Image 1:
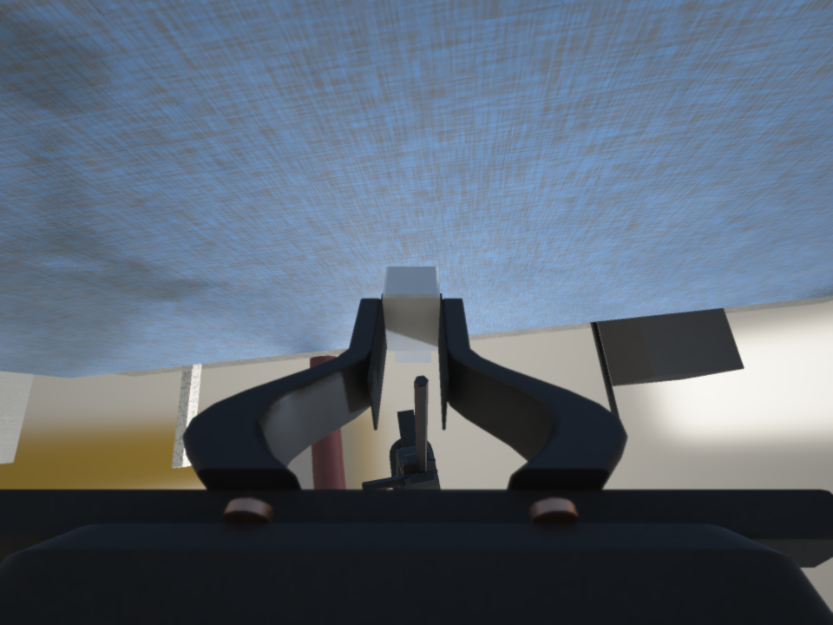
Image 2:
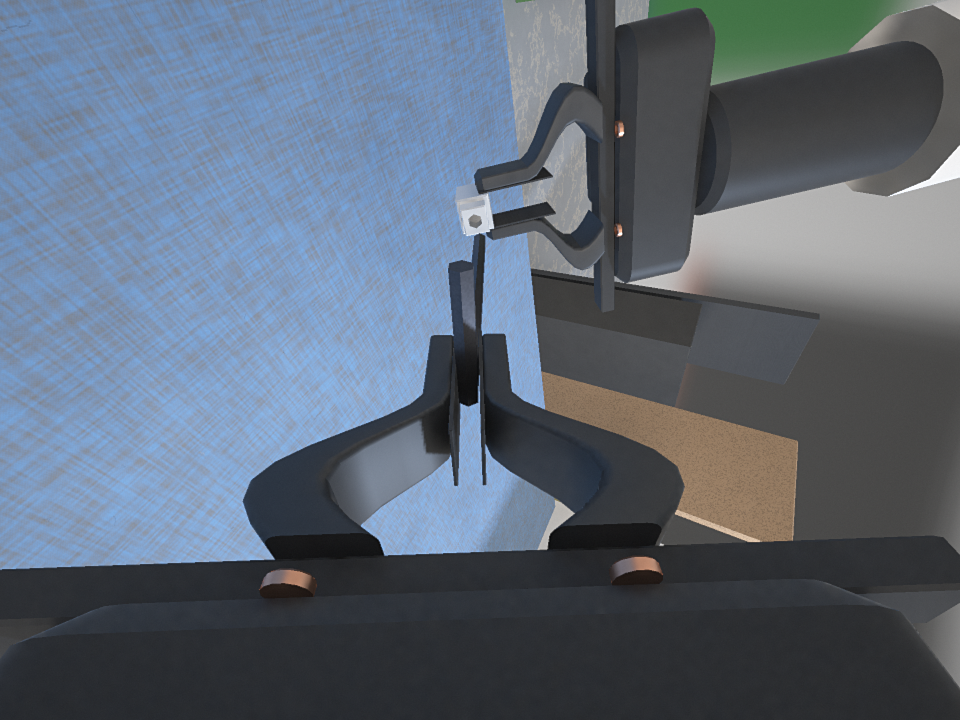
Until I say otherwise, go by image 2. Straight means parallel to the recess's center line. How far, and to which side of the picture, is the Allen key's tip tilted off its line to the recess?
3° to the right
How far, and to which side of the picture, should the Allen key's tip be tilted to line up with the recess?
3° to the left
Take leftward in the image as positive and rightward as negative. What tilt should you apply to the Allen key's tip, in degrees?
3°
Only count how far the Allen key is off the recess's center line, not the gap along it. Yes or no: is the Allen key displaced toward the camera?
No
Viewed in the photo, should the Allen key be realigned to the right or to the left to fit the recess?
Left
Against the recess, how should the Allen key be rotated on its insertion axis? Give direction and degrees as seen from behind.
Anticlockwise 10°
